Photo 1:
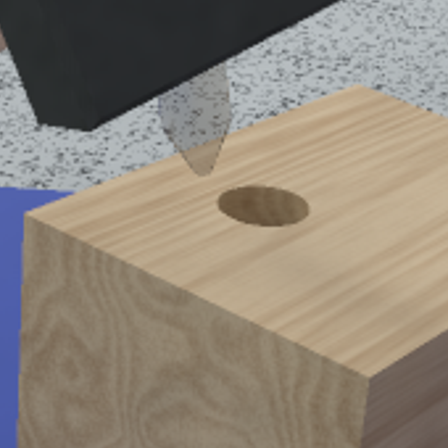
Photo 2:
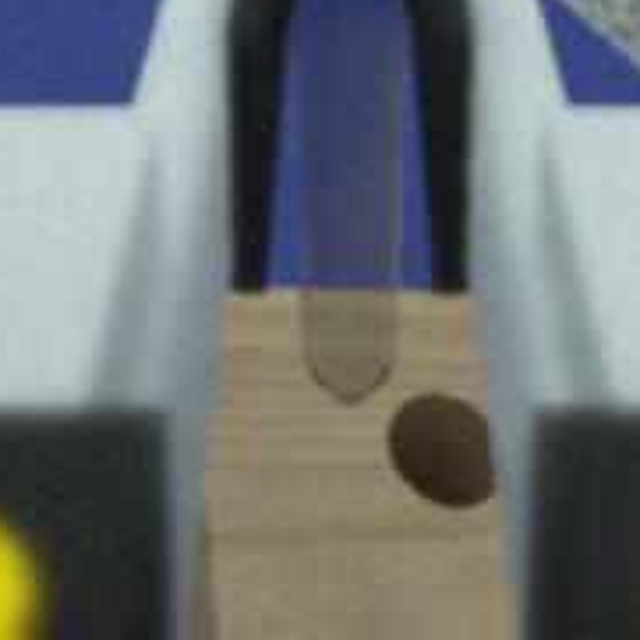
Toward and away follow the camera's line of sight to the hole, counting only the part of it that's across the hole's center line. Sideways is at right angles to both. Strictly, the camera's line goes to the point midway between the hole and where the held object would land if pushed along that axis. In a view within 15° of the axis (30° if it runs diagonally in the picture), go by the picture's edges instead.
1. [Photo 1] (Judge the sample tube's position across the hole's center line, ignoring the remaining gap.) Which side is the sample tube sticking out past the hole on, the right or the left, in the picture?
left
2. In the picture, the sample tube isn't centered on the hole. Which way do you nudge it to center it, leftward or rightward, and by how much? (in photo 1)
Rightward, 8.4 mm
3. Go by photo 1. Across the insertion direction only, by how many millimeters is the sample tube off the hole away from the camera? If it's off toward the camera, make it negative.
-9.9 mm
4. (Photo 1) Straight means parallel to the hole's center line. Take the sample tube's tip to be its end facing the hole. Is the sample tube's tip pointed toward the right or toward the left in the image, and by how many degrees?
Toward the right, 9°
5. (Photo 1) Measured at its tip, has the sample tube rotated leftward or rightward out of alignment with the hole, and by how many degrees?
Rightward, 9°
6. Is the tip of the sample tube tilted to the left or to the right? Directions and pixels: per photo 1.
The tip is tilted to the right.
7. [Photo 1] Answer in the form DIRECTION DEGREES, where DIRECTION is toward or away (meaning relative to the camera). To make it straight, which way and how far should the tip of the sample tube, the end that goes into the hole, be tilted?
toward 13
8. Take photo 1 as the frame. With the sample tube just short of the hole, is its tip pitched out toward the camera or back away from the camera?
Back away from the camera
